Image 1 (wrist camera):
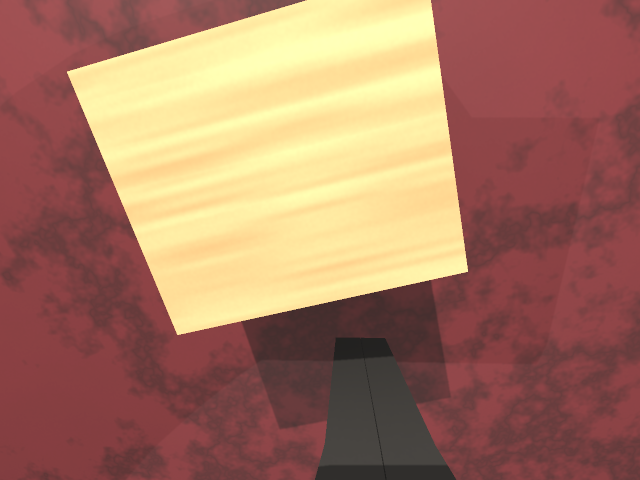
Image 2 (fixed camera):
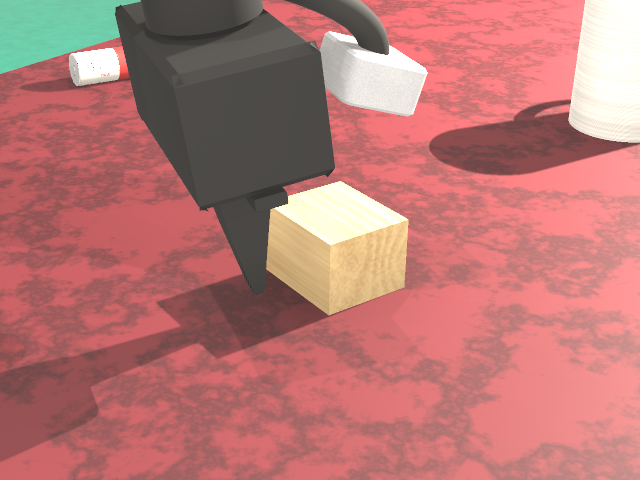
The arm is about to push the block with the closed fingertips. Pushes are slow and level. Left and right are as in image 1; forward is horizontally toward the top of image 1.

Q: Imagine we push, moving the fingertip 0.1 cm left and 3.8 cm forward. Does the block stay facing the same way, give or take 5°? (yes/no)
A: no

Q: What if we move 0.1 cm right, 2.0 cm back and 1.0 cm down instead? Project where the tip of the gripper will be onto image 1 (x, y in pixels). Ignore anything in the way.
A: [357, 377]

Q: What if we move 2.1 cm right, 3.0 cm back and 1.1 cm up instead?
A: [436, 461]

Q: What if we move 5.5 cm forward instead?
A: [367, 138]
